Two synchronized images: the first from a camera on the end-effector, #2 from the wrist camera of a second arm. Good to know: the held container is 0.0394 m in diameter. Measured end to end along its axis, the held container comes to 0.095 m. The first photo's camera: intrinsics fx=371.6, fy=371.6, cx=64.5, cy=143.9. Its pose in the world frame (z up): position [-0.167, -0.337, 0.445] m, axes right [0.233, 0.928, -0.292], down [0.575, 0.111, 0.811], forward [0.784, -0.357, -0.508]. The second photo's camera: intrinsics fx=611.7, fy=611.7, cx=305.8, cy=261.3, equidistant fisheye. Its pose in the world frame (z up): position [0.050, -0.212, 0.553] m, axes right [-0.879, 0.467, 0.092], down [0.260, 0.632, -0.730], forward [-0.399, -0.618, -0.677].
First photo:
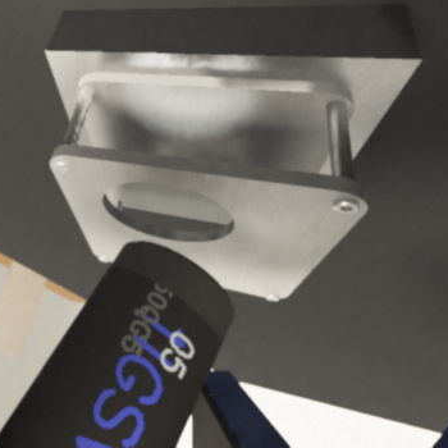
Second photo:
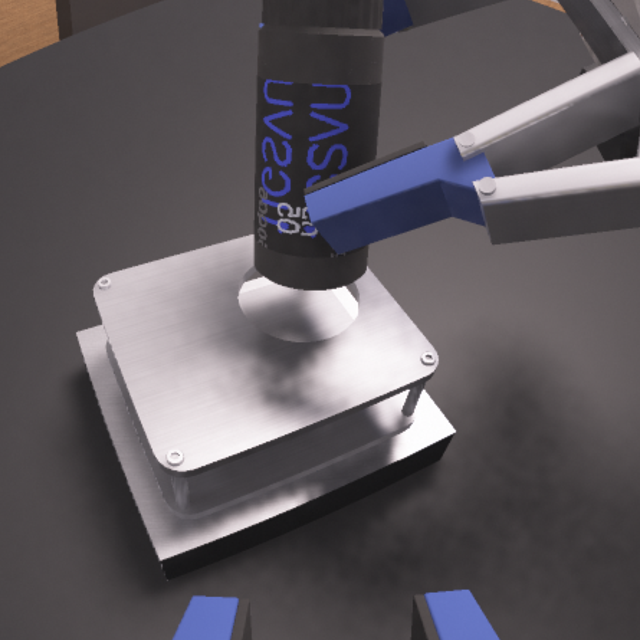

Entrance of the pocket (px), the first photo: (164,215)
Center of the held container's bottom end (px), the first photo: (176,276)
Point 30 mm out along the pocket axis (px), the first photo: (150,299)
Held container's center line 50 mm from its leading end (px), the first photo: (92,428)
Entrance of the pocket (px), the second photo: (299,294)
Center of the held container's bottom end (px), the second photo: (310,268)
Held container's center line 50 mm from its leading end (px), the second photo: (317,126)
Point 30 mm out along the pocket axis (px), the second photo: (306,234)
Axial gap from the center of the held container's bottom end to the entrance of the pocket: 21 mm
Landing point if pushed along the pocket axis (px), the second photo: (304,308)
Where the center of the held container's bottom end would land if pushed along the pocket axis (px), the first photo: (184,220)
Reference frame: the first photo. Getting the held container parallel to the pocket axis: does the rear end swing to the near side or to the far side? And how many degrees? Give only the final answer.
Far side, 5.9 degrees
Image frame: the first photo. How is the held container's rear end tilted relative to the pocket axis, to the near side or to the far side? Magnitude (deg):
Near side, 5.9 degrees
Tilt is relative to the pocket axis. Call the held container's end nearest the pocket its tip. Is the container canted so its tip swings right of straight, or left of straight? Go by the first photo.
Right
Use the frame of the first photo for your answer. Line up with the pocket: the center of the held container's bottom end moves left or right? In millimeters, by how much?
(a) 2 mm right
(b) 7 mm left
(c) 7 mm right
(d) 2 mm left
b
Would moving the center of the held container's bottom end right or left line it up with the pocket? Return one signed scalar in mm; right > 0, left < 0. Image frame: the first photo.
-7
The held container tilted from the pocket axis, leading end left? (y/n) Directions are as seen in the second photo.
No
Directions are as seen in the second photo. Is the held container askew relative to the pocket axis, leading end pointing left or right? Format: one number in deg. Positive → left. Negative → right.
-4.2
